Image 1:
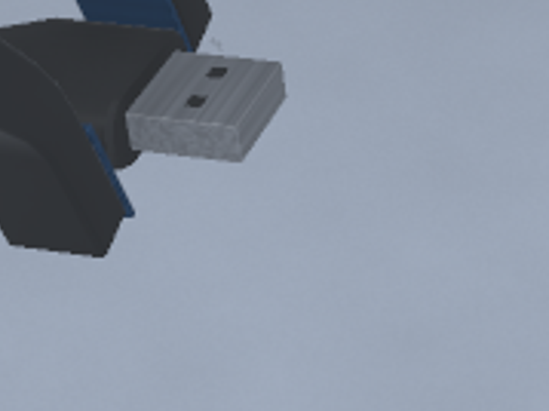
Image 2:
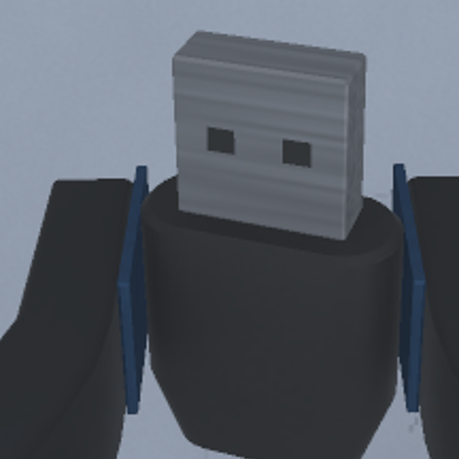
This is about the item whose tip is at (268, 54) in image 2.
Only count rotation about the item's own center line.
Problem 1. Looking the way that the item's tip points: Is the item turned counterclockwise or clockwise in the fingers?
counterclockwise

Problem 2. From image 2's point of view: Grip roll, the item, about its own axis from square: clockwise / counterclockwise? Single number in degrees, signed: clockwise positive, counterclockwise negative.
19

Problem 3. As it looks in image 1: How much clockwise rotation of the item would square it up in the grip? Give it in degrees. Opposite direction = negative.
-19

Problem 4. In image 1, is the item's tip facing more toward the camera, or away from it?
toward
